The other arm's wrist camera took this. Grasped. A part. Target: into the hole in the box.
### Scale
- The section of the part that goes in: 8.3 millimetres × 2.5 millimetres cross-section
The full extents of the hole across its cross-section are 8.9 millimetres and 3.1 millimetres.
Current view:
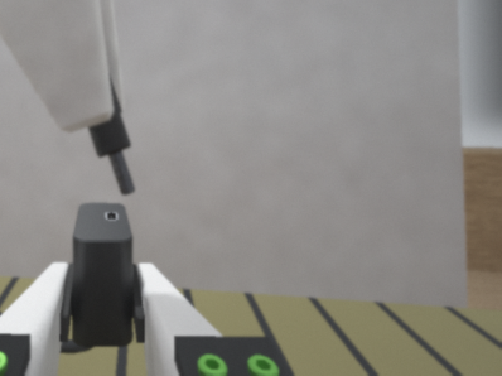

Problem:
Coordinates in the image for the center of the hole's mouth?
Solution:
(111, 216)
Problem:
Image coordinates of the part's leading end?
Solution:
(127, 189)
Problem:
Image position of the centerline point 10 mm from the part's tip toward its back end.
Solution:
(108, 133)
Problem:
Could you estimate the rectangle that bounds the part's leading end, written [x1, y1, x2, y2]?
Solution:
[119, 183, 135, 196]
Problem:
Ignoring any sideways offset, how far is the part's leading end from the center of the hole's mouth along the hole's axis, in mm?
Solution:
23 mm
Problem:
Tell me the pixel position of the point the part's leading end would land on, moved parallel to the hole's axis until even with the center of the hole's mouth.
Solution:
(127, 334)
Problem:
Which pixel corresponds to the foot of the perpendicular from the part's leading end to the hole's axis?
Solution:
(111, 148)
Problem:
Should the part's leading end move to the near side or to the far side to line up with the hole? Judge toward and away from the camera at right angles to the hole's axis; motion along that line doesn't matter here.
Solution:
far side
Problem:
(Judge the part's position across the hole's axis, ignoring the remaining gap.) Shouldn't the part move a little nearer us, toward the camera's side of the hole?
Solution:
No
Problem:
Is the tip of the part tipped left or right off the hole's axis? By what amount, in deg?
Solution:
right, 19.1°
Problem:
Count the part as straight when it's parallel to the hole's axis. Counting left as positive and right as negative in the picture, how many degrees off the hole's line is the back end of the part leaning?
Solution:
19.1°
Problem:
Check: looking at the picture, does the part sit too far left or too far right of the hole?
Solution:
Too far right
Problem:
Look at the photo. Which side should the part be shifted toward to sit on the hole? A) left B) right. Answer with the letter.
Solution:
A
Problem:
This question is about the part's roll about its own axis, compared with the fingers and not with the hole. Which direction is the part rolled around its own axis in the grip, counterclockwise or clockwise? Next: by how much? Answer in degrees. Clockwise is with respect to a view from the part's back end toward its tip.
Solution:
counterclockwise, 9.7°
